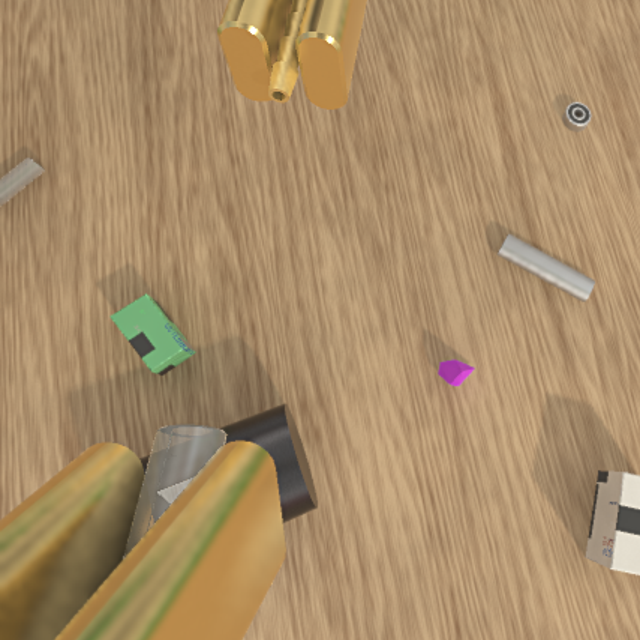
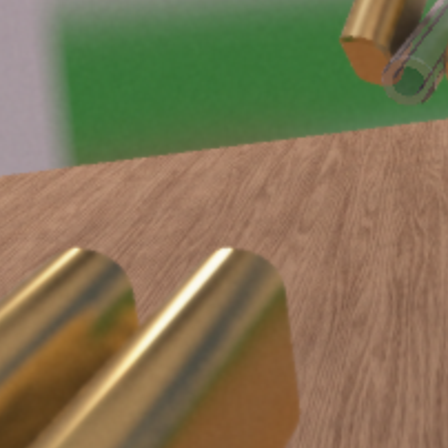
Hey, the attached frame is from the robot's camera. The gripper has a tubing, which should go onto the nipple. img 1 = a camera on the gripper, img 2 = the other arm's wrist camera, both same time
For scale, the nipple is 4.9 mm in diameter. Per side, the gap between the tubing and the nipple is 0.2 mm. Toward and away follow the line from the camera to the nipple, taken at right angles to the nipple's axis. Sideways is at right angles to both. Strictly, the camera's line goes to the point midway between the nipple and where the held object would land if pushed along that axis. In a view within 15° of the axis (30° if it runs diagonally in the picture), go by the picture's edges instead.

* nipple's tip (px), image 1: [278, 95]
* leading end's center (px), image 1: [192, 431]
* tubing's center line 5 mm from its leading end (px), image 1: [184, 468]
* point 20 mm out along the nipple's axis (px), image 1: [255, 181]
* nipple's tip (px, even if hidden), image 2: [213, 299]
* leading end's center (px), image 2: [408, 81]
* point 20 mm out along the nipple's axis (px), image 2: [298, 197]
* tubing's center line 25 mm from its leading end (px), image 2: [443, 31]
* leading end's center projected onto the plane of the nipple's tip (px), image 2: [215, 319]
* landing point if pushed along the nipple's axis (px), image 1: [280, 104]
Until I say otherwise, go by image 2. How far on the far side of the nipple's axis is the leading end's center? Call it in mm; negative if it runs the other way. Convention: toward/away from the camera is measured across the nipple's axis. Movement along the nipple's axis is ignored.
2
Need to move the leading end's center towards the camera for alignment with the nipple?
yes
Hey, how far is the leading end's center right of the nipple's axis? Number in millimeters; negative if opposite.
1
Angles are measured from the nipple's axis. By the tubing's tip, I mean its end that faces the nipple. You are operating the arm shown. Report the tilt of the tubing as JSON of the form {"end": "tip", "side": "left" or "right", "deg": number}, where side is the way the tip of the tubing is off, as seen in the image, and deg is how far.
{"end": "tip", "side": "right", "deg": 2}
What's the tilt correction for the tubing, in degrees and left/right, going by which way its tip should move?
2° left
